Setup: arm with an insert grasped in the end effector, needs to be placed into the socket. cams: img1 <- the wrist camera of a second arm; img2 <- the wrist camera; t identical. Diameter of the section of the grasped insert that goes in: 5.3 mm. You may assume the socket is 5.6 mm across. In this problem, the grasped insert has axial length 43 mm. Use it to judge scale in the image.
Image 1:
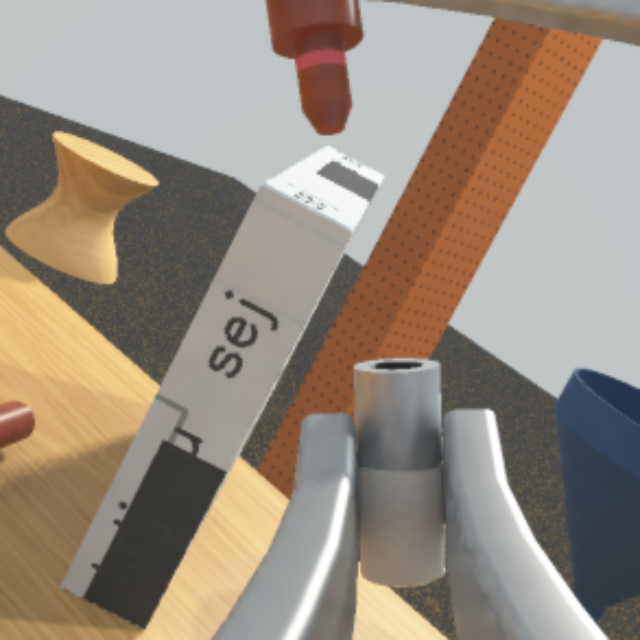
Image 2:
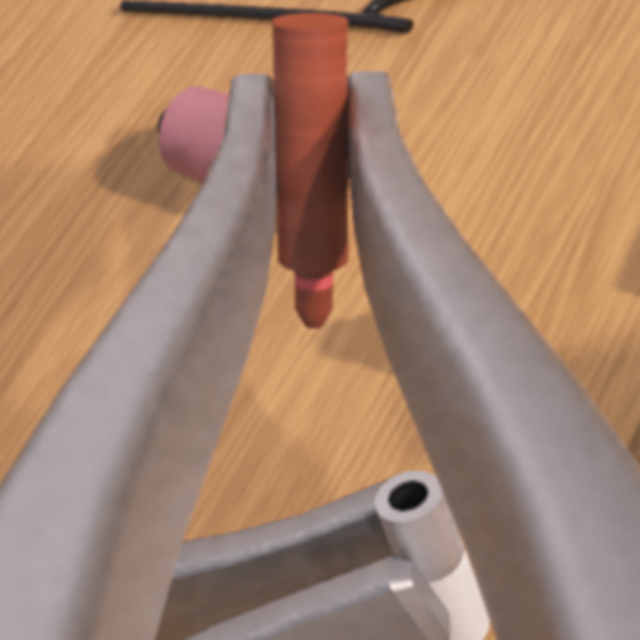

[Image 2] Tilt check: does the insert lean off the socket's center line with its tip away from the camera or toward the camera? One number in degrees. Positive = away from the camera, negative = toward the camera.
-2

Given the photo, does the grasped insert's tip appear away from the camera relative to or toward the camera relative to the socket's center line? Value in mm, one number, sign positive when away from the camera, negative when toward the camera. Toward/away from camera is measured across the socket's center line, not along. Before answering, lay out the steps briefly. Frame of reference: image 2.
Image 2: tip at [314, 324], socket at [408, 495]
Image 1: tip at [330, 130], socket at [396, 365]
Let g be the gap along the axis, d the offset away from image 2's camera, and s the offset to the right in image 2
s ≈ -3.7 mm
In image 2 it looks 24.4 mm out along the axis: 0.77 g + 0.64 d + 0.01 s = 24.4
In image 1 it looks -6.1 mm across the axis (right is positive): -0.96 d - 0.27 s = -6.1
Solving: g = 25.6 mm, d = 7.4 mm
Answer: 7.4

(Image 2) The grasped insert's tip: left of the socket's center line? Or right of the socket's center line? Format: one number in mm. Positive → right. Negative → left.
-3.7

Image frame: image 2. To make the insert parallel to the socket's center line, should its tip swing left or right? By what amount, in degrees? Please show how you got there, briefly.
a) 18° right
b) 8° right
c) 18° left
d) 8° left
Tip at [314, 324]
30 mm back along its center line: [311, 114]
If it were straight, that would be at [240, 132]
The difference has a component of 72.7 px right
At about 7.68 px/mm, that's 72.7 / 7.68 = 9.5 mm
Its rear end leans asin(9.5 / 30) = 18° that way, so its tip points left
Answer: a
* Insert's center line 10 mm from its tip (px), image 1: [317, 39]
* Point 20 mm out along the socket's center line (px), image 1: [391, 182]
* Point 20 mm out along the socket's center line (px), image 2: [363, 377]
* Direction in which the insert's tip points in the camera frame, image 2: [0.03, 0.97, 0.24]
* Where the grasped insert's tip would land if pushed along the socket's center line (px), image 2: [370, 471]
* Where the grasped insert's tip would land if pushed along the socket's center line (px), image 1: [339, 375]

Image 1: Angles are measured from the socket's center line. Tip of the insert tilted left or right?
Right

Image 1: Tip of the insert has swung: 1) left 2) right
2

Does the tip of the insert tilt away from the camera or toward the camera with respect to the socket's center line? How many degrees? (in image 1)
Toward, 17°

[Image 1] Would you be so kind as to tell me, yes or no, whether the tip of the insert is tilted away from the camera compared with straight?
No
